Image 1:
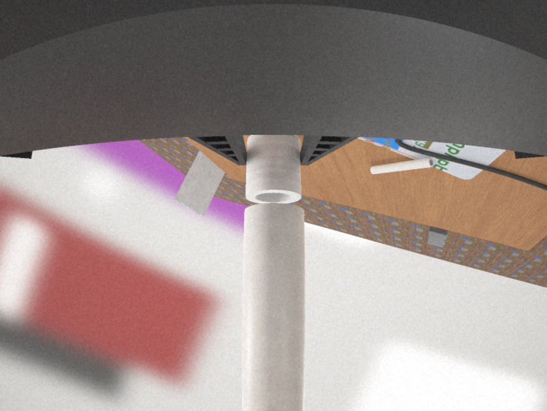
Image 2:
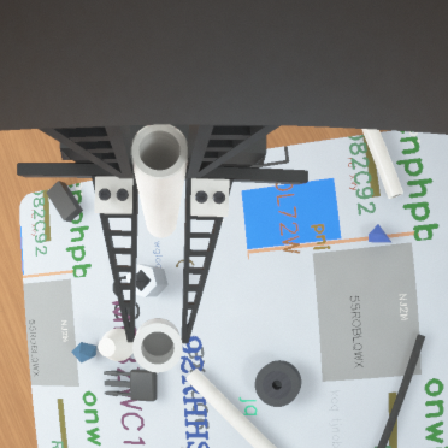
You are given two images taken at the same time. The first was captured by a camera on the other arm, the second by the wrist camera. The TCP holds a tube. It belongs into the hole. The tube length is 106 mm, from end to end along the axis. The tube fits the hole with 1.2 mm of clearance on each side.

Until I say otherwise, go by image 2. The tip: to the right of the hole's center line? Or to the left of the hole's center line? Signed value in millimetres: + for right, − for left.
1.7
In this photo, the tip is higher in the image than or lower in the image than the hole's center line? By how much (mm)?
Higher, 54.4 mm
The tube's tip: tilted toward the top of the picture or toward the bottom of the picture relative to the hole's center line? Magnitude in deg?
Down, 3 deg
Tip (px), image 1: (274, 211)
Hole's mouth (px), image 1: (273, 197)
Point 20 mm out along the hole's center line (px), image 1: (273, 247)
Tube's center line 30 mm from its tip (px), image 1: (273, 357)
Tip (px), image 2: (161, 222)
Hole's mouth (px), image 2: (157, 348)
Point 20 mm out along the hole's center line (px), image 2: (157, 355)
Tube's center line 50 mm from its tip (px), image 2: (160, 200)
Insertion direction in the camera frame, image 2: [0.01, 0.02, 1.00]
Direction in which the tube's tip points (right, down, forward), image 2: [0.02, 0.08, 1.00]
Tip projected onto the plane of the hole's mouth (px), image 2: (161, 226)
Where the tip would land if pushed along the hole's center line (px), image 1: (274, 135)
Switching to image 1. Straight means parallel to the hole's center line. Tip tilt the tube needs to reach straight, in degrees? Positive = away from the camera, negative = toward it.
-3°
